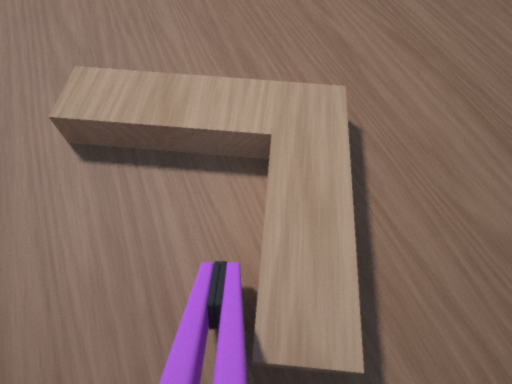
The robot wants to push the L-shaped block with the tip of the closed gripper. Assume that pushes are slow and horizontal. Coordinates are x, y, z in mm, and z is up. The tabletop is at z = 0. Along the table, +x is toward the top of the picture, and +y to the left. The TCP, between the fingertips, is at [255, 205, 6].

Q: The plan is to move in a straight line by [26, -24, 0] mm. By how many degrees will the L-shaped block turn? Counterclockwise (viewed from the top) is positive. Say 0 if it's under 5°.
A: 15

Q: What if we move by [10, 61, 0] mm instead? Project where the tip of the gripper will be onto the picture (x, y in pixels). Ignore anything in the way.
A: [44, 244]

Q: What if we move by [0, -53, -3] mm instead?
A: [377, 275]
